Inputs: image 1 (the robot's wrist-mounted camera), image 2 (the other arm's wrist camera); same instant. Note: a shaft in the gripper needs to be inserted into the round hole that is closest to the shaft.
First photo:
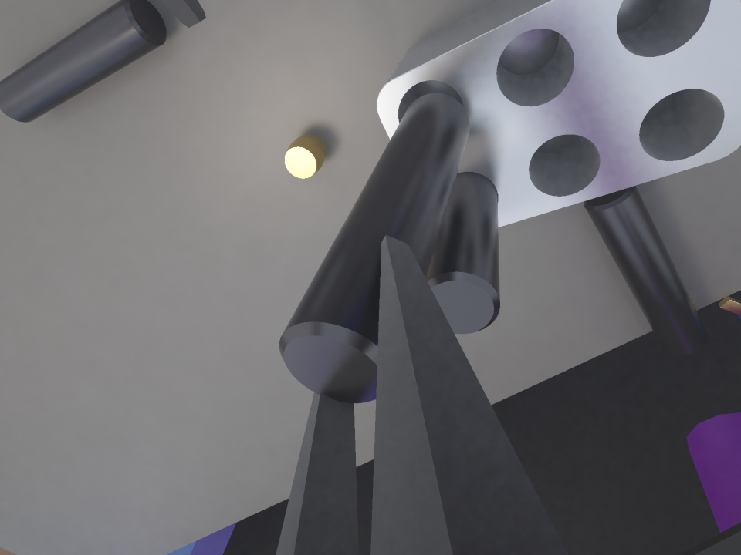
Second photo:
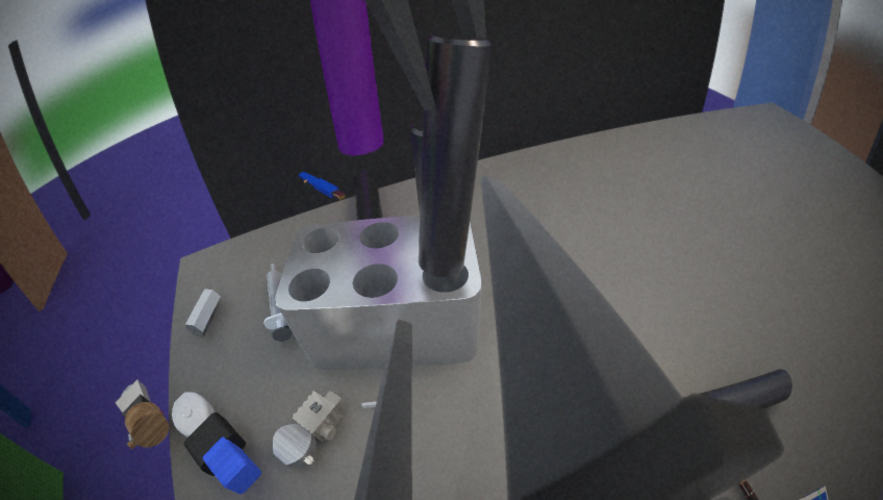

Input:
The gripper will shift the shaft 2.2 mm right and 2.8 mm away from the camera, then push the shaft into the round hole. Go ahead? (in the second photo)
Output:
No. That move goes the wrong way. Swing the shaft's back end 7 degrees left and 3 degrees toward the camera, pivoting on its tip. Shift the shaft 2.2 mm right and 2.8 mm toward the camera. Then guide it straight in.
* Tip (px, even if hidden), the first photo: (436, 124)
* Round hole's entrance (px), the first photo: (430, 115)
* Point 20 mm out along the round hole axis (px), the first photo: (425, 131)
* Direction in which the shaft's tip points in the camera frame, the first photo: [0.29, -0.65, 0.70]
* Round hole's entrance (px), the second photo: (445, 274)
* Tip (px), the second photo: (441, 263)
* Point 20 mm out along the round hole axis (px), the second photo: (443, 250)
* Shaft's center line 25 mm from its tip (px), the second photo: (443, 230)
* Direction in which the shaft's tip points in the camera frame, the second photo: [-0.06, 0.77, 0.63]
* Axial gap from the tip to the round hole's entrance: 6.7 mm
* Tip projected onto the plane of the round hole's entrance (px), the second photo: (441, 271)
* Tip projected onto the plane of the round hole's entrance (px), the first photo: (438, 119)
